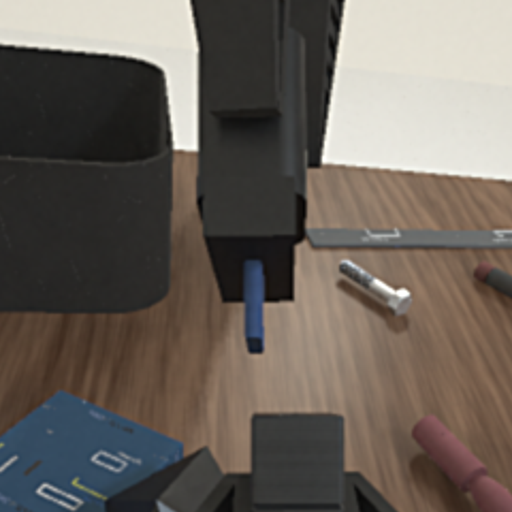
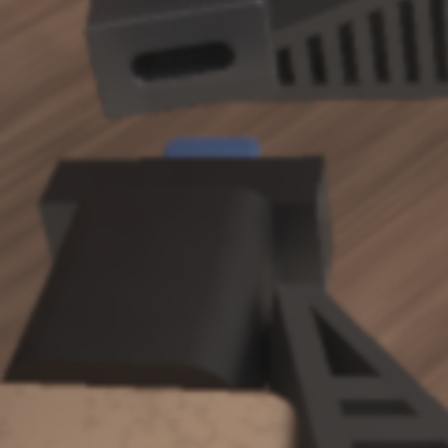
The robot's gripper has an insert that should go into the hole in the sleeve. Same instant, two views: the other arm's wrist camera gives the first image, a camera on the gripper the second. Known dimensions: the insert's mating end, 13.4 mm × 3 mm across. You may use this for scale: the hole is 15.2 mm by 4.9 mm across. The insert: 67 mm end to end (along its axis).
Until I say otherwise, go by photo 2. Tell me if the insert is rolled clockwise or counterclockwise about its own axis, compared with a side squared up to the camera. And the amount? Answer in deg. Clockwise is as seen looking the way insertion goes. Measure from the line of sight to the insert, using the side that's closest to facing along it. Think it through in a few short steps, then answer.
Across its leading end, its midline runs from (170, 147) to (258, 146)
Square to the camera, that would run from (170, 133) to (257, 160)
So it's rolled about 22° counterclockwise
So: counterclockwise, 22°
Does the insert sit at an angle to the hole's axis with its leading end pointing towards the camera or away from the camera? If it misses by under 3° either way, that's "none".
none
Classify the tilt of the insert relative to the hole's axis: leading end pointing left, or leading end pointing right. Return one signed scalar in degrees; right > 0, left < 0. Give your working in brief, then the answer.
Leading end at (213, 146)
50 mm back along its center line: (133, 404)
If it were straight, that would be at (215, 400)
The difference has a component of 81.9 px left
At about 9.48 px/mm, that's 81.9 / 9.48 = 8.6 mm
Its tail end leans asin(8.6 / 50) = 10° that way, so its leading end points right
So: 10
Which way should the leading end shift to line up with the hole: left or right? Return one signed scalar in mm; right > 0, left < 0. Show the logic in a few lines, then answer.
Leading end at (213, 146), hole at (182, 62)
Gap along the axis ≈ 12.2 mm
Pushed straight in, it lands at (213, 102)
Its miss has a component of 32.0 px right
Scale that way ≈ 6.9 px/mm
Offset = 32.0 / 6.9 = 4.6 mm
So: -4.6
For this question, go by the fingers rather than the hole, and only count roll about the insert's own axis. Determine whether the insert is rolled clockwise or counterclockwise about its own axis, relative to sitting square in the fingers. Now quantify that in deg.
counterclockwise, 12°
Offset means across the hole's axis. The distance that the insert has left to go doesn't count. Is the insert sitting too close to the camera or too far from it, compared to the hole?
Too far
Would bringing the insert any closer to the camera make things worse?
No
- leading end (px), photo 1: (254, 346)
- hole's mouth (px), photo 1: (294, 414)
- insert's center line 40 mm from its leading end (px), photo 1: (253, 138)
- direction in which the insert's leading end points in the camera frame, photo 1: [0.01, 0.99, -0.16]
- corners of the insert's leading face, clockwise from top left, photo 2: (168, 138), (257, 137), (259, 154), (171, 155)
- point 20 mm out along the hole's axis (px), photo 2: (179, 135)
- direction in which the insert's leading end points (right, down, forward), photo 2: [0.22, -0.56, 0.80]
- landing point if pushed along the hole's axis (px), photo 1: (255, 414)
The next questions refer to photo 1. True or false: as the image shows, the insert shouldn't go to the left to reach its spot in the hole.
True
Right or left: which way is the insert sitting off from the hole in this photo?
left
